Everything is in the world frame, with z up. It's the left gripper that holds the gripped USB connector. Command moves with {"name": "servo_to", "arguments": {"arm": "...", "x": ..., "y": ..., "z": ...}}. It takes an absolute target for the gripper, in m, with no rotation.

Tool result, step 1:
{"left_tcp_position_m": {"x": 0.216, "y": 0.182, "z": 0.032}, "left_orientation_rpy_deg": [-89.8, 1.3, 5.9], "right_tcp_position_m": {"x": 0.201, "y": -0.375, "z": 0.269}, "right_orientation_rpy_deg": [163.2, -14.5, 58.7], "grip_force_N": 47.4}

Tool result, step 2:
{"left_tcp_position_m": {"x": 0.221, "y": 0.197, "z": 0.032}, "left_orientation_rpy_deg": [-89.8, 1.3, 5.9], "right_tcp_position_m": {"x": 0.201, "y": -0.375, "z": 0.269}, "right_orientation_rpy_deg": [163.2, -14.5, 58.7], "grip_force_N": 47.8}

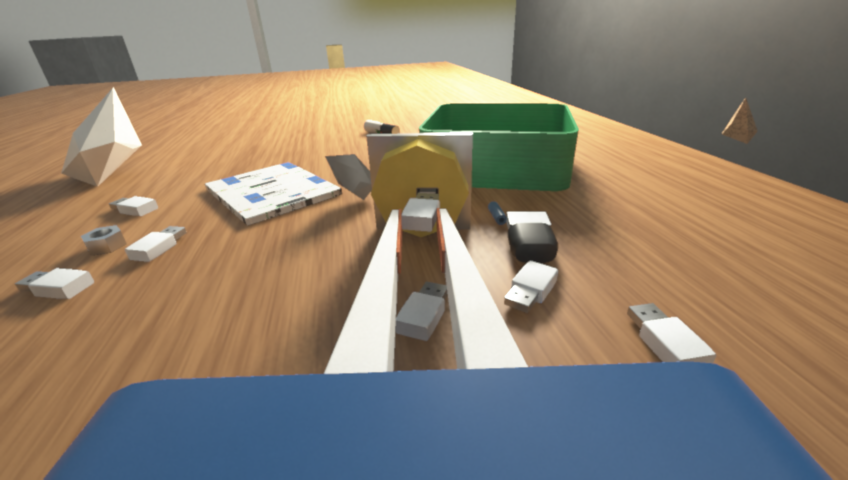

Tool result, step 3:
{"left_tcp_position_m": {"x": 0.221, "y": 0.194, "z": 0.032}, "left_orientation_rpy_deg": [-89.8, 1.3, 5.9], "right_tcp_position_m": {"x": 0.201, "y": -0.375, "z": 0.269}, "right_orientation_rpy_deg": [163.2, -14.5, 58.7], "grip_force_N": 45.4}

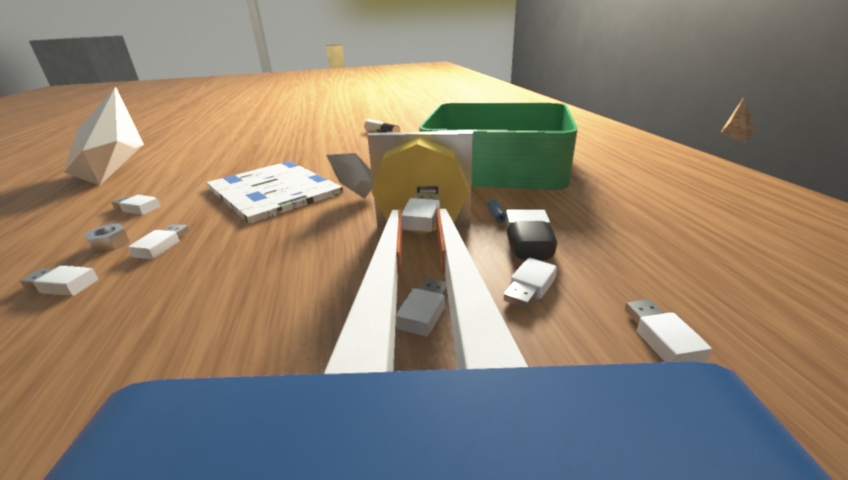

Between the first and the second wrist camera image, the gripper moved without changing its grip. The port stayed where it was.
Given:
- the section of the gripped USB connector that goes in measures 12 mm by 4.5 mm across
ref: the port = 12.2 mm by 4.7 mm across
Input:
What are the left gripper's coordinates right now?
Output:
{"x": 0.221, "y": 0.194, "z": 0.032}
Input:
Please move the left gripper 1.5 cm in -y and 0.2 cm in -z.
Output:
{"name": "servo_to", "arguments": {"arm": "left", "x": 0.221, "y": 0.179, "z": 0.030}}
